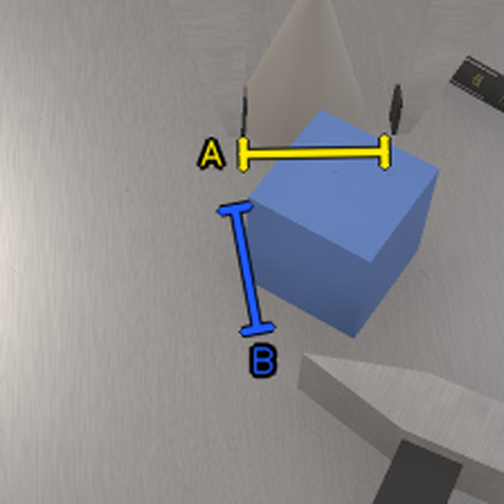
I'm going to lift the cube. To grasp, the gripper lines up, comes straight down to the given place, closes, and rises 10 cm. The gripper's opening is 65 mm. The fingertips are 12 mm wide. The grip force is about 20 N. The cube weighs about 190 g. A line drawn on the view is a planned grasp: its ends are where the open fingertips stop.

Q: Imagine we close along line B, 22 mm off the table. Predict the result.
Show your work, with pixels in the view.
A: Open fingertips: [234, 208] and [257, 329]
Way in: clear.
The fingers overlap it by 37 mm from their tips.
They only catch its edge, so the first finger pushes it aside.
Answer: A finger catches its edge, and pushes it aside.
